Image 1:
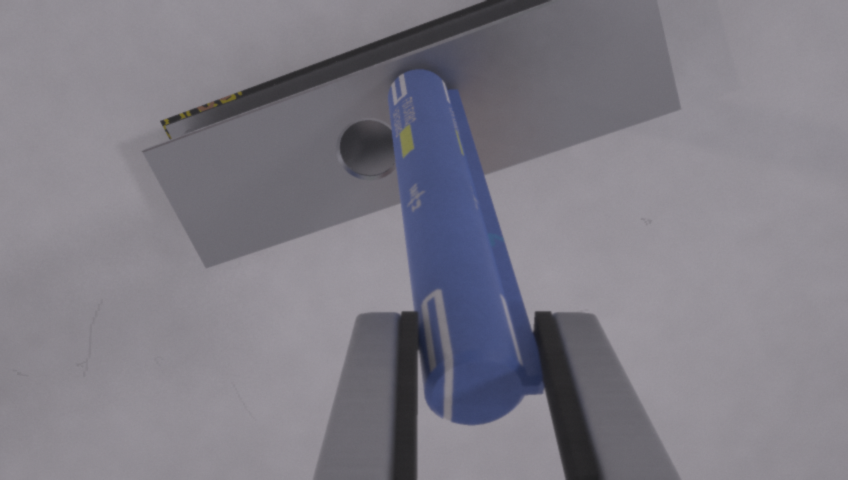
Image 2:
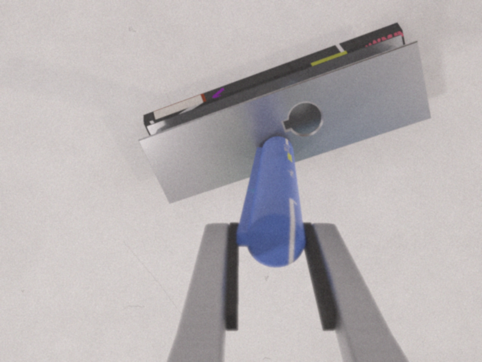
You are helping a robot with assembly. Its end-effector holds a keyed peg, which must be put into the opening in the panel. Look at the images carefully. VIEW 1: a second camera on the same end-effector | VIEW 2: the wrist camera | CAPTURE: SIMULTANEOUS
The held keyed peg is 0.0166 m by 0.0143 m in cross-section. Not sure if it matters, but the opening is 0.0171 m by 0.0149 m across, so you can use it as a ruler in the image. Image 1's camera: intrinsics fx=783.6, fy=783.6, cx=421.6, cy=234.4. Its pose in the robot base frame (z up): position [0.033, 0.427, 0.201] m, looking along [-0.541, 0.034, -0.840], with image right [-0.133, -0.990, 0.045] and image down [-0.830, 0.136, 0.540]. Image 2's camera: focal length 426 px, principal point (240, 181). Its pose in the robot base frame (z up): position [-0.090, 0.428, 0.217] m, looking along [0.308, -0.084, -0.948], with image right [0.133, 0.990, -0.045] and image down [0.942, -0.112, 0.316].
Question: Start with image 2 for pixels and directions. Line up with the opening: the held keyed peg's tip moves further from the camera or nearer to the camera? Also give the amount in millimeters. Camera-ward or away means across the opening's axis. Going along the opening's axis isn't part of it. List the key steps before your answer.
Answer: Image 2: tip at (277, 151), opening at (305, 119)
Image 1: tip at (417, 96), opening at (369, 149)
Let g be the gap along the axis, d the offset away from image 2's camera, and s the offset to the right in image 2
s ≈ -16.2 mm
In image 2 it looks 7.9 mm out along the axis: 0.33 g + 0.94 d + 0.12 s = 7.9
In image 1 it looks -14.6 mm out along the axis: 0.34 g - 0.81 d + 0.48 s = -14.6
Solving: g = 2.7 mm, d = 9.5 mm
Answer: 9.5 mm nearer
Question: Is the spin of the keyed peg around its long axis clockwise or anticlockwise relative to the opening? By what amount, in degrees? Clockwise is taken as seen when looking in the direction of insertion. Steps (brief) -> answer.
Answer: Across its tip, its midline runs from (261, 150) to (293, 151)
Matched to the opening, that would run from (262, 156) to (292, 146)
So it's rolled about 20° clockwise
Answer: 20° clockwise
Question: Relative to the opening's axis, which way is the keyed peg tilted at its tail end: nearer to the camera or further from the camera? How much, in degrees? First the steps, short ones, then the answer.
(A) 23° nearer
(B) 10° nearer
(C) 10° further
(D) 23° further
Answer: Tip at (277, 151)
50 mm back along its center line: (276, 183)
If it were straight, that would be at (288, 203)
The difference has a component of 21.0 px nearer to the camera
At about 2.54 px/mm, that's 21.0 / 2.54 = 8.3 mm
Its tail end leans asin(8.3 / 50) = 10° that way, so its tip points further from the camera
Answer: B
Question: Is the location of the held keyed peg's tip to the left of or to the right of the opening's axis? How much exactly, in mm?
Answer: 16.2 mm left
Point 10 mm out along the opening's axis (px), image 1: (366, 163)
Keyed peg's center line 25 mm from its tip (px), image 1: (427, 144)
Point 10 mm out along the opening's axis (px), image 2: (308, 126)
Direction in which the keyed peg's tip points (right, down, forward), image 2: [0.09, -0.29, 0.95]
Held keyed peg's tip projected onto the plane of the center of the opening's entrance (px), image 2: (277, 149)
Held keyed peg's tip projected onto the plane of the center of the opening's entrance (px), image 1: (417, 93)
